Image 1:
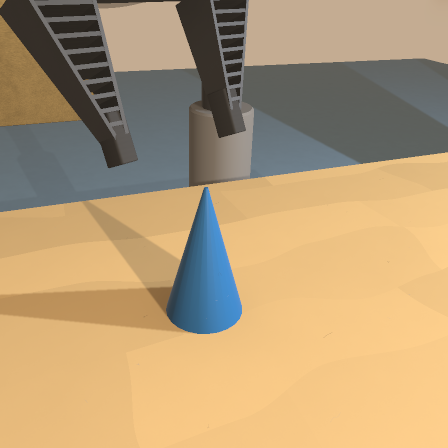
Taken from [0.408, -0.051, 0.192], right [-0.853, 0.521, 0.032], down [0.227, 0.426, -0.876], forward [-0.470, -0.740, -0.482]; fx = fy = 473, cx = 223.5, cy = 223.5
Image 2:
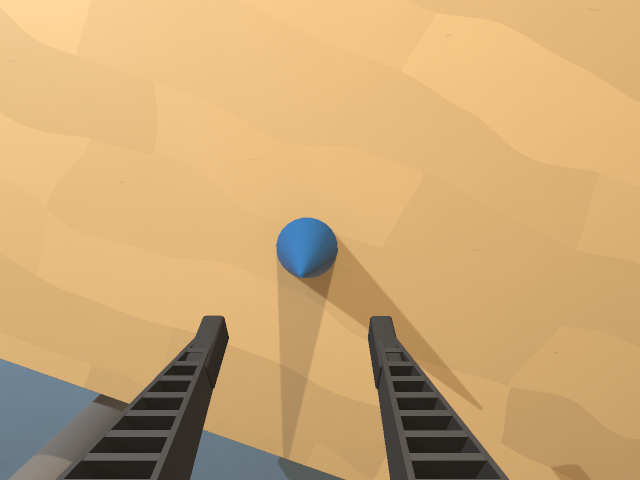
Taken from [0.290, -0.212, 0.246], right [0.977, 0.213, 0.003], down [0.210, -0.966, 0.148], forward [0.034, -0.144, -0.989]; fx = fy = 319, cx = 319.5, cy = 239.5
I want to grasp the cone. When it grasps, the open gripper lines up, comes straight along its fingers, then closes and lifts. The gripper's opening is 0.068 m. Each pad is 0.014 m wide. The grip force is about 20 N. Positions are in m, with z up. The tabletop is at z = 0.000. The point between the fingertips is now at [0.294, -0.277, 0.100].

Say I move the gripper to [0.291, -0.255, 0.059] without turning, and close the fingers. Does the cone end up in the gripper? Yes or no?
Yes

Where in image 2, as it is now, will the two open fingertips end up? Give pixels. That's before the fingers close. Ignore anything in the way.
[249, 262] and [363, 262]

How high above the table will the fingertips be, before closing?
0.059 m

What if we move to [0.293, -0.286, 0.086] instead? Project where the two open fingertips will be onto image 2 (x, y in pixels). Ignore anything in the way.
[230, 331] and [359, 332]

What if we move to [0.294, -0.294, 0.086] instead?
[229, 345] and [357, 346]
